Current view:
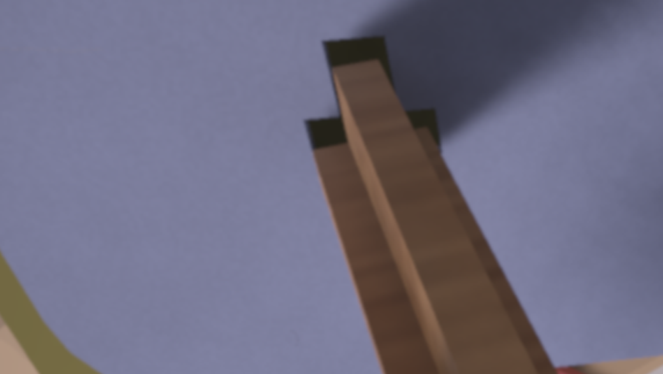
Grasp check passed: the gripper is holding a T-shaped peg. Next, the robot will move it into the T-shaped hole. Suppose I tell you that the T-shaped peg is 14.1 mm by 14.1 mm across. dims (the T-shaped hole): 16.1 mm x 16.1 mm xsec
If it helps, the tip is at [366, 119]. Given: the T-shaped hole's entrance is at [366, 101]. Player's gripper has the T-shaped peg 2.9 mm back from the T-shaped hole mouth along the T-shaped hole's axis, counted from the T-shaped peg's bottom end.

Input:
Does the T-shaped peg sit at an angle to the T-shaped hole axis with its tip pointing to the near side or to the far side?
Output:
Far side

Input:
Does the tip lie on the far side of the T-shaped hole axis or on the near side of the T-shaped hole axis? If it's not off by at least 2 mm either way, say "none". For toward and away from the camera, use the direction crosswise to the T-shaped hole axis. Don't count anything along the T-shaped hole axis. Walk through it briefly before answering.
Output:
Tip at [366, 119], T-shaped hole at [366, 101]
Gap along the axis ≈ 2.9 mm
Pushed straight in, it lands at [367, 107]
Its miss has a component of 5.4 px to the far side
Scale that way ≈ 7.39 px/mm
Offset = 5.4 / 7.39 = 0.7 mm
Answer: none

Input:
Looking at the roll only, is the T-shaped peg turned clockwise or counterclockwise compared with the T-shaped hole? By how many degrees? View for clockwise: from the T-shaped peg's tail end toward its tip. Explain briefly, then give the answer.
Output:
Across its tip, its midline runs from [306, 131] to [424, 107]
Matched to the T-shaped hole, that would run from [307, 132] to [423, 106]
So it's rolled about 1° clockwise
Answer: 1° clockwise

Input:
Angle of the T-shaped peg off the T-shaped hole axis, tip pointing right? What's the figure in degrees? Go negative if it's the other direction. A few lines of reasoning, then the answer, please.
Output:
Tip at [366, 119]
30 mm back along its center line: [429, 264]
If it were straight, that would be at [347, 277]
The difference has a component of 79.5 px right
At about 10.76 px/mm, that's 79.5 / 10.76 = 7.4 mm
Its tail end leans asin(7.4 / 30) = 14° that way, so its tip points left
Answer: -14

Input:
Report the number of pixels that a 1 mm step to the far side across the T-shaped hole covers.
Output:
7.4

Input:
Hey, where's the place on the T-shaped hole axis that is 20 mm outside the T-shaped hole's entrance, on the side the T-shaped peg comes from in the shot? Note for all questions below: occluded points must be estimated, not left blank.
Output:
[355, 194]
